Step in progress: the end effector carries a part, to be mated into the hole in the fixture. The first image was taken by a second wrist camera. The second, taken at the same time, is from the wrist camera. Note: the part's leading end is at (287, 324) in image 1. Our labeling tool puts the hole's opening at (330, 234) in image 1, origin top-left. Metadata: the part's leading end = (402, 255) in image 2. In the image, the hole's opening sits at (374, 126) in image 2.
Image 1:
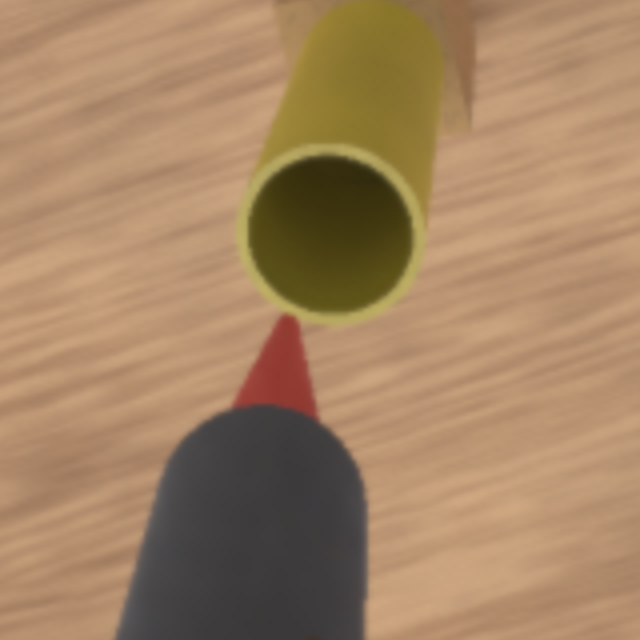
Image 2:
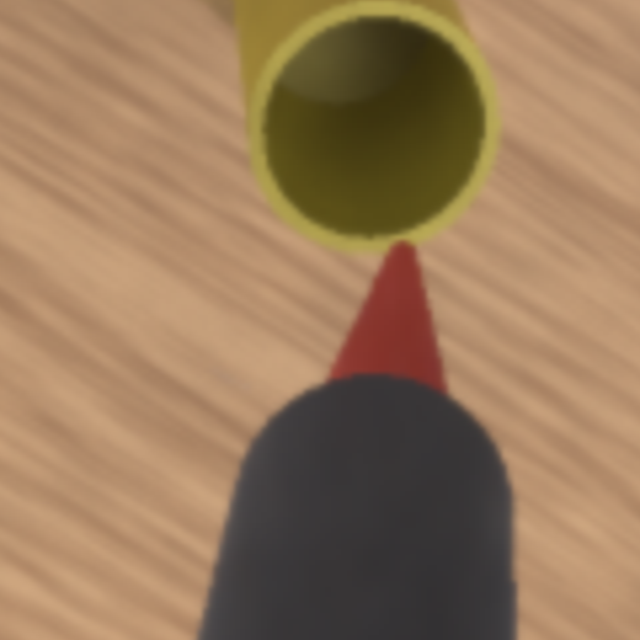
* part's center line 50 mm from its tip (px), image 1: (249, 593)
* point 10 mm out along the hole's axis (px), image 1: (320, 275)
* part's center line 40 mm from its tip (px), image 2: (371, 531)
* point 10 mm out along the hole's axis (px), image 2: (385, 166)
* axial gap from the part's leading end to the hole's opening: 23.3 mm
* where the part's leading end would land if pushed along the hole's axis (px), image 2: (374, 151)
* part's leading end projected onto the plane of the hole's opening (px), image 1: (315, 224)
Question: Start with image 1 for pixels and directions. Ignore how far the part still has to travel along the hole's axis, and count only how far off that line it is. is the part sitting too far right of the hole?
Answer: no
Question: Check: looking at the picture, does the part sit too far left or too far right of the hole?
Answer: Too far left
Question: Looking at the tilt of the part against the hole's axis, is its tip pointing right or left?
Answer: left
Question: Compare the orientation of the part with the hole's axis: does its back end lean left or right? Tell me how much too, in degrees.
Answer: right, 3°
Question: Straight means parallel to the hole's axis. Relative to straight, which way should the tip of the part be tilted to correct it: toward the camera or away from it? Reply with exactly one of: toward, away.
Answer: toward
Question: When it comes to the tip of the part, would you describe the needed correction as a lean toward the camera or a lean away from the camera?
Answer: Toward
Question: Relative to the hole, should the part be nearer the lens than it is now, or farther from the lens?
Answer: Farther
